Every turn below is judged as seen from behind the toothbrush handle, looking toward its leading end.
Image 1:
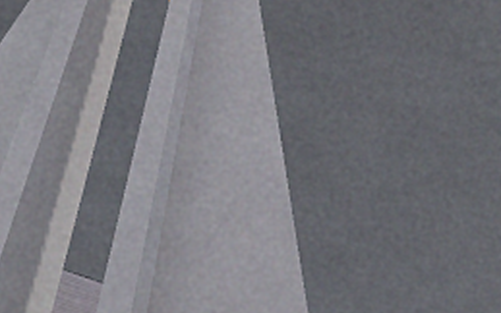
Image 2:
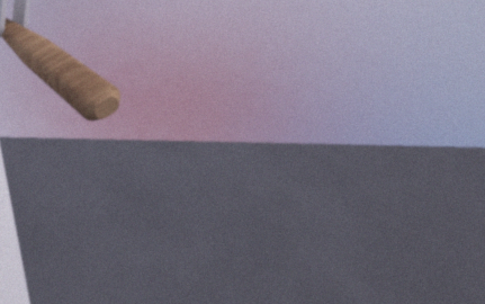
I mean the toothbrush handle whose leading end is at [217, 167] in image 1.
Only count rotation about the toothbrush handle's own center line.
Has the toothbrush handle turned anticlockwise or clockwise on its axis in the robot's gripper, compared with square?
clockwise
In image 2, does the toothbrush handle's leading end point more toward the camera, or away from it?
toward
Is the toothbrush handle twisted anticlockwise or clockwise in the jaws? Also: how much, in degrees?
clockwise, 30°
